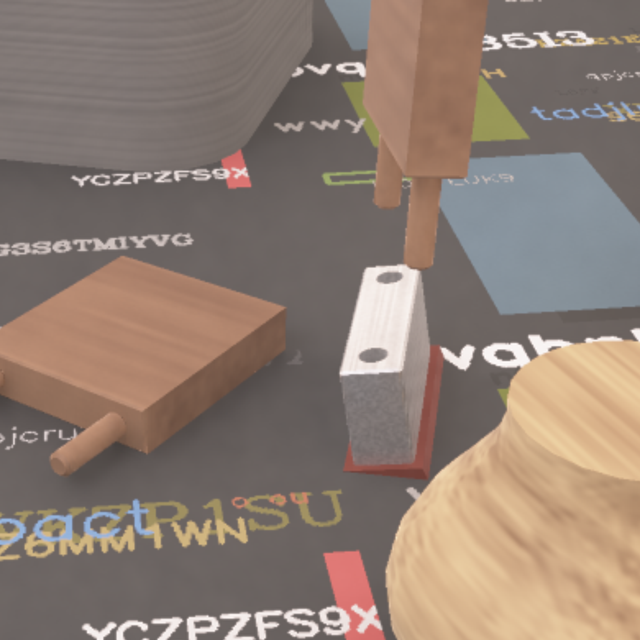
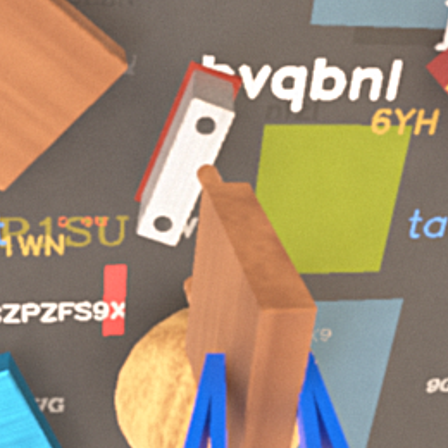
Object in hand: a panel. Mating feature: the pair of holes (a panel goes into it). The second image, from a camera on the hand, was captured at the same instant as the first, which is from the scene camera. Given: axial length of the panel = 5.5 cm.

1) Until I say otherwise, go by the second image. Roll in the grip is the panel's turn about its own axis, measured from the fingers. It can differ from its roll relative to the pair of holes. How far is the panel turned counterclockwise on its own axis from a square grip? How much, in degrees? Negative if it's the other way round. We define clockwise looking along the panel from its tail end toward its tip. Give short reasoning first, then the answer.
Across its tip, its midline runs from (189, 229) to (209, 229)
Square in the fingers, that would run from (189, 230) to (209, 227)
So it's rolled about 8° clockwise
=> -8
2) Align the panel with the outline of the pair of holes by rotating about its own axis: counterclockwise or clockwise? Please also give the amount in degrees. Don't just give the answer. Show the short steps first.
Across its tip, its midline runs from (189, 229) to (209, 229)
Matched to the pair of holes, that would run from (190, 227) to (208, 231)
So it's rolled about 15° counterclockwise
=> Clockwise, 15°
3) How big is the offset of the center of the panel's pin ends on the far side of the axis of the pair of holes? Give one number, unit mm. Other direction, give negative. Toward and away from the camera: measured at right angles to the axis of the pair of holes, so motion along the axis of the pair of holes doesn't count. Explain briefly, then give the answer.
The second image: tip at (199, 229), pair of holes at (183, 176)
The first image: tip at (401, 234), pair of holes at (381, 314)
Let g be the gap along the axis, d the offset away from the second image's camera, and s the offset to the right in the second image
s ≈ 3.8 mm
In the second image it looks 10.4 mm out along the axis: 0.48 g + 0.88 d - 0.02 s = 10.4
In the first image it looks 11.4 mm out along the axis: 0.89 g - 0.46 d + 0.07 s = 11.4
Solving: g = 14.6 mm, d = 4.0 mm
=> +4.0
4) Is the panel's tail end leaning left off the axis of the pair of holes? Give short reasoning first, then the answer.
Tip at (199, 229)
50 mm back along its center line: (264, 389)
If it were straight, that would be at (193, 400)
The difference has a component of 70.3 px right
At about 6.48 px/mm, that's 70.3 / 6.48 = 10.8 mm
Its tail end leans asin(10.8 / 50) = 12° that way, so its tip points left
=> No
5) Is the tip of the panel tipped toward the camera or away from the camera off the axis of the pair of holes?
Away
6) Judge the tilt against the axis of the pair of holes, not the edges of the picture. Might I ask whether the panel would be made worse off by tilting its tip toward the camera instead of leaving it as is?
No
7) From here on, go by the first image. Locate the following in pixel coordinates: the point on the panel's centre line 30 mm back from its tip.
(421, 33)
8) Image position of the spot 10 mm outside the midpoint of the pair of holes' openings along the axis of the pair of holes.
(374, 257)
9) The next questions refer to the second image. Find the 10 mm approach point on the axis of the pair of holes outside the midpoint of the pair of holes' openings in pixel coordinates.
(182, 199)
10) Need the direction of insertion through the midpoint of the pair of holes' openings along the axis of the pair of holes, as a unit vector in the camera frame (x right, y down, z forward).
[-0.02, -0.48, 0.88]
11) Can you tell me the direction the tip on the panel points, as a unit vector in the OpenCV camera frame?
[-0.24, -0.45, 0.86]
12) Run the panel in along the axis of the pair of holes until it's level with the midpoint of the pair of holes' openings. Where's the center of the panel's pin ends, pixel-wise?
(200, 193)
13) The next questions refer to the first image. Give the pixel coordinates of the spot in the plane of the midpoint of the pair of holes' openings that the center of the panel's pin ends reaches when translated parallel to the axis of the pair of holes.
(411, 320)
